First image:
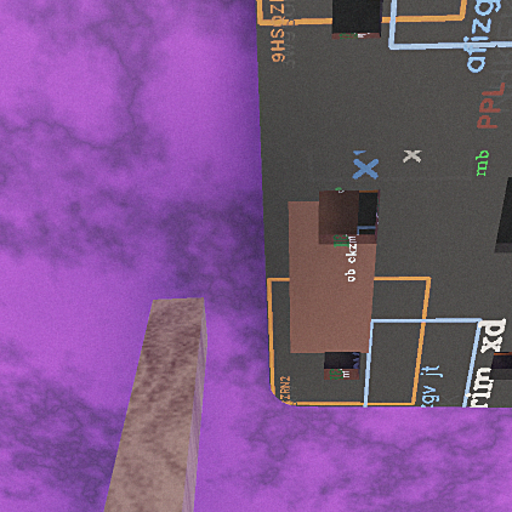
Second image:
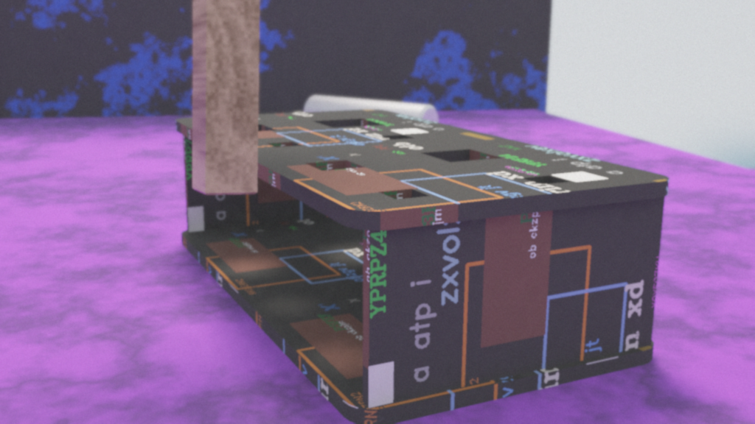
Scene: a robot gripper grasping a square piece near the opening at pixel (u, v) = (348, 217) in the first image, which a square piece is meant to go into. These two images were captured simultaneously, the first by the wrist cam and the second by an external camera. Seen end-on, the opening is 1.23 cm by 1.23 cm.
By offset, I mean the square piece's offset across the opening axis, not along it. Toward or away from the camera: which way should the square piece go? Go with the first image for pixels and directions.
Toward the camera
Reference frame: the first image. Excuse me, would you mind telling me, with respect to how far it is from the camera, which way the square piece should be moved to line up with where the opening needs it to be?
Nearer the camera
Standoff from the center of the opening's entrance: 1 mm
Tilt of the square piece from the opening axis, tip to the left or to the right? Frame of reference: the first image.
Left
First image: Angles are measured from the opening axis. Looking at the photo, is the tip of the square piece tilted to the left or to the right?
To the left.
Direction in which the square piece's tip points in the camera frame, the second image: [-0.03, 0.99, 0.13]
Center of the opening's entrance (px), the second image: (334, 165)
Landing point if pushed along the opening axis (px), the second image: (224, 195)
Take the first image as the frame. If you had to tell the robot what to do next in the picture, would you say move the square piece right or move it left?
I'd say move it right.
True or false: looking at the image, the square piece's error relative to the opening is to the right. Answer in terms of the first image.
False
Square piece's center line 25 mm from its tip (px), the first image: (171, 384)
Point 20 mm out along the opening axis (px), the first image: (355, 268)
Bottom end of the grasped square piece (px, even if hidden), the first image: (181, 319)
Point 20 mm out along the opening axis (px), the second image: (334, 90)
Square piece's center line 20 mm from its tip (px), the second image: (225, 100)
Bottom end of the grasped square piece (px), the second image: (224, 191)
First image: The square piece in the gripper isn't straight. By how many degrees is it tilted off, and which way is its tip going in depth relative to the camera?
5°, tip away from the camera
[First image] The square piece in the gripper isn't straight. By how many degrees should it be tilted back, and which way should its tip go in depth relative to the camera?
5°, tip toward the camera
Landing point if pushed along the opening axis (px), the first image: (181, 316)
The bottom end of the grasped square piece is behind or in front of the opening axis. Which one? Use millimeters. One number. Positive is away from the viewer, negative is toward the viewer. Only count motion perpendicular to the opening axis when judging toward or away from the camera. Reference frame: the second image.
-36
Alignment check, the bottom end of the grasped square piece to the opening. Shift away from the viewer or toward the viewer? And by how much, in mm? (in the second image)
36 mm away
